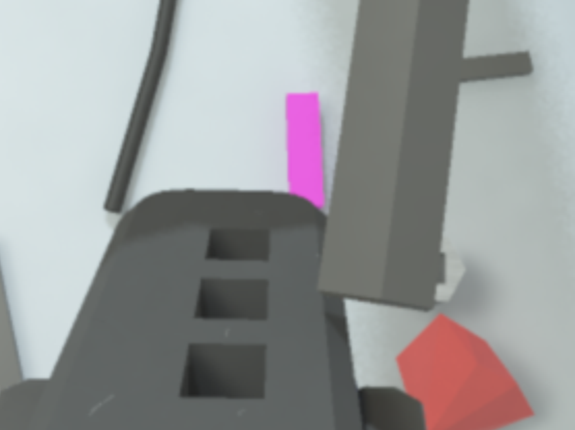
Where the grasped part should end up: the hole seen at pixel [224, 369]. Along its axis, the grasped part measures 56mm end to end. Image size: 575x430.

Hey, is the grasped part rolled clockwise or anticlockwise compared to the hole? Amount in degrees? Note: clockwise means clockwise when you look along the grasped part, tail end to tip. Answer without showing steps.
anticlockwise, 35°

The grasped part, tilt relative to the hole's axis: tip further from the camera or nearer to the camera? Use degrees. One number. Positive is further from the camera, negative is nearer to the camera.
-25

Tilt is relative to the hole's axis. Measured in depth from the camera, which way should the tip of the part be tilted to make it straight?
Away from the camera

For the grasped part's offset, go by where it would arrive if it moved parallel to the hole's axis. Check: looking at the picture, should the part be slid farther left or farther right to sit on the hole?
Farther left

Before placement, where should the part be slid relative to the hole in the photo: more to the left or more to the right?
It should be slid more to the left.

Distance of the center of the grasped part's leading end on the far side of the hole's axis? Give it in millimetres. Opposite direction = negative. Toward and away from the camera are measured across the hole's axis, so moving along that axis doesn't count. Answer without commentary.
8

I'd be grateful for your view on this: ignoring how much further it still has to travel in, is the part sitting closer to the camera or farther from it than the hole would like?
farther

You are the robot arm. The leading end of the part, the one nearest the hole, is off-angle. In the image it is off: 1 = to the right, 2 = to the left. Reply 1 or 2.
2

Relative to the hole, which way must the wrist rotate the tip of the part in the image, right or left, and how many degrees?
Right, 7 degrees

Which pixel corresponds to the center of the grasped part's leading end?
(374, 303)

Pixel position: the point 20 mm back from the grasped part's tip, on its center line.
(405, 62)

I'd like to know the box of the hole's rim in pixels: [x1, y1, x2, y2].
[178, 342, 266, 399]

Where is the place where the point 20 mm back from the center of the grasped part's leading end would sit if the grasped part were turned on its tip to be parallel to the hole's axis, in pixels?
(383, 58)

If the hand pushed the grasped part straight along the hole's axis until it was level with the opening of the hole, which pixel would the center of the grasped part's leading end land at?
(373, 326)

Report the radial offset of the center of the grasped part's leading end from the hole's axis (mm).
14 mm
